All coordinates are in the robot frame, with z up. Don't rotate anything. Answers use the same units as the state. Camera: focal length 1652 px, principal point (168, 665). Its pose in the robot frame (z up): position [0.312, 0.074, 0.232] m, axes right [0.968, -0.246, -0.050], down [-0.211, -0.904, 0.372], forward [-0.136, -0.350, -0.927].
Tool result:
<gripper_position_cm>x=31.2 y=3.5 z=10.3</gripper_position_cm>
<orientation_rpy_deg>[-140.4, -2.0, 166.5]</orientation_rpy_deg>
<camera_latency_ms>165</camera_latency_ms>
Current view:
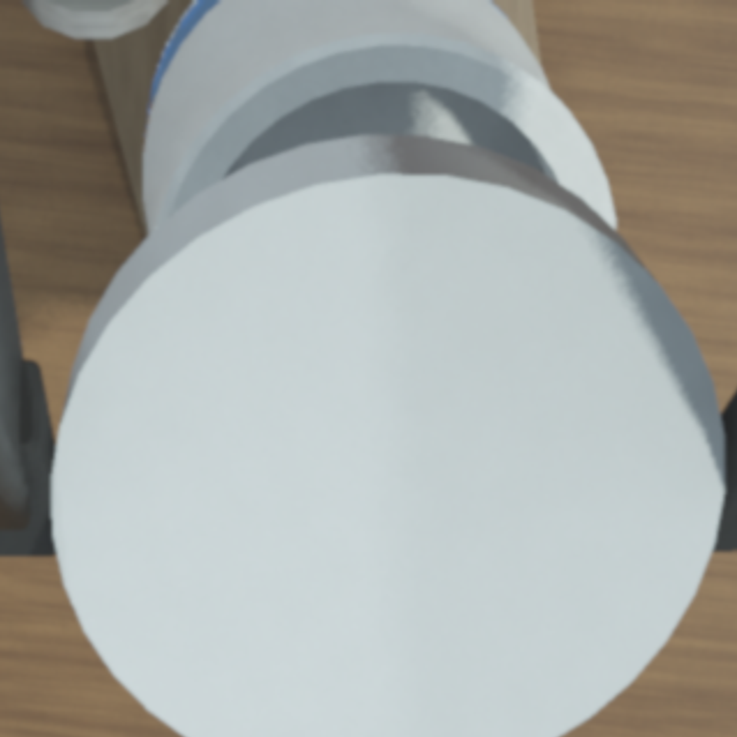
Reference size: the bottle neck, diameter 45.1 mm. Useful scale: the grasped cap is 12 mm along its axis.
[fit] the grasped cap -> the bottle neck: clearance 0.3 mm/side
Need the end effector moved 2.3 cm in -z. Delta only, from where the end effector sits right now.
x=0.0 y=0.0 z=-2.3
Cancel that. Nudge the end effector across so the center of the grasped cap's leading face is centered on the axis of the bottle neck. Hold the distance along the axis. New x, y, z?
x=31.7 y=3.8 z=10.3
